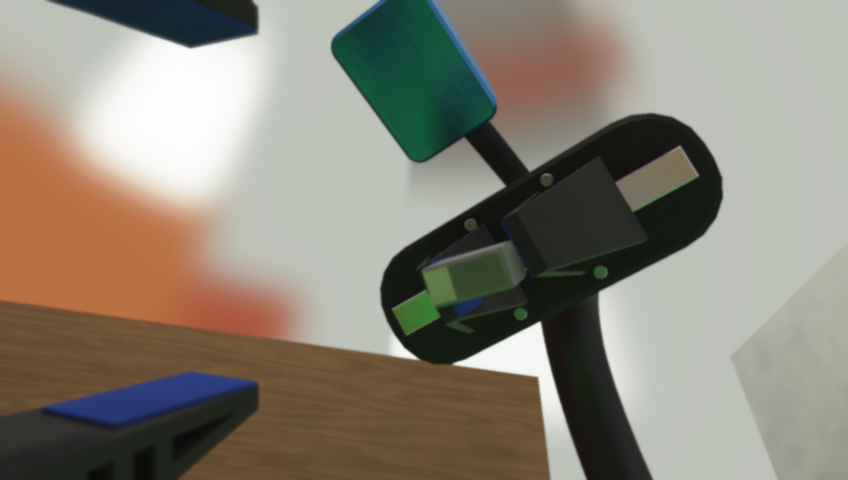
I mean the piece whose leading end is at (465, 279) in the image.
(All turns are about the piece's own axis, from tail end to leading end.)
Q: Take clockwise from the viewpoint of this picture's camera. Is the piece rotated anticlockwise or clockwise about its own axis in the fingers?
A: Clockwise
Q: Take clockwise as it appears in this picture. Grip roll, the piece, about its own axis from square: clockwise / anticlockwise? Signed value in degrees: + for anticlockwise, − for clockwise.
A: -13
